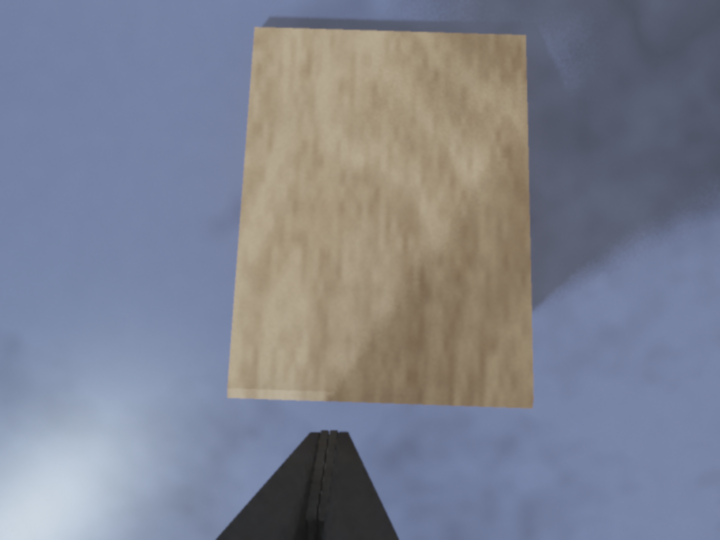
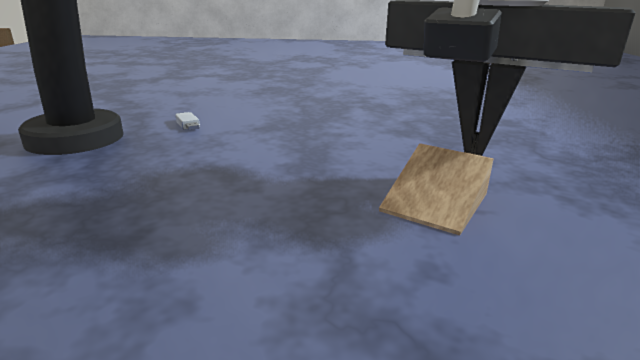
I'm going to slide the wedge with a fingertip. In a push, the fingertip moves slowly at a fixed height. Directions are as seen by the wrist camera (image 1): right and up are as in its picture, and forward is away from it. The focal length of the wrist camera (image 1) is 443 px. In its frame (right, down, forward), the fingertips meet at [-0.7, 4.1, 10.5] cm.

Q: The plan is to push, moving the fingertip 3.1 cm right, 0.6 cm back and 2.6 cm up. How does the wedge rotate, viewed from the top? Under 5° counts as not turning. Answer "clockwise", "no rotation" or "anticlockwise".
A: anticlockwise
